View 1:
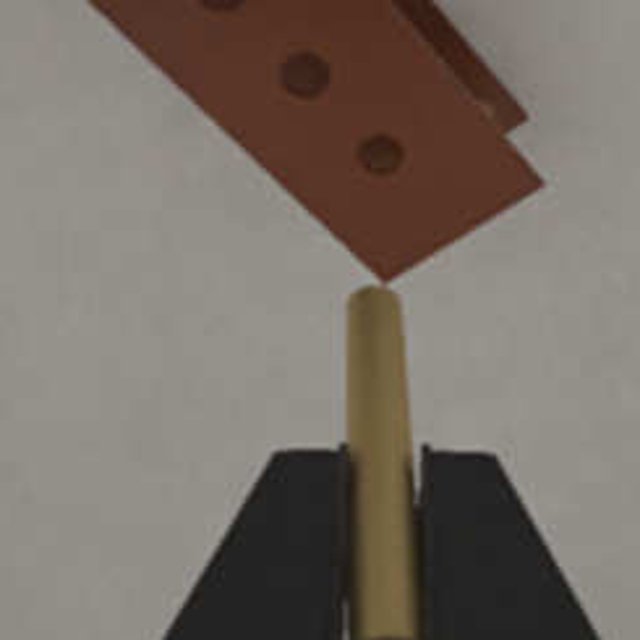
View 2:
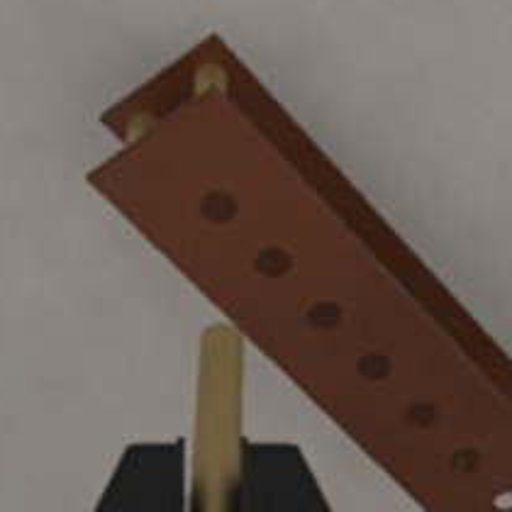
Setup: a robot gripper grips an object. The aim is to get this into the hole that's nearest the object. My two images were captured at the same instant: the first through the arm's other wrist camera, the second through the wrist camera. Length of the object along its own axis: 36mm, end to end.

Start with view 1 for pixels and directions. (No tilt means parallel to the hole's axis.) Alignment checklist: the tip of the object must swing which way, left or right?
right

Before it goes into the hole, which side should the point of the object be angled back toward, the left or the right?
It should be angled back toward the right.

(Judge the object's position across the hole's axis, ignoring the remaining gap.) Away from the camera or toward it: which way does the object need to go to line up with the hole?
toward
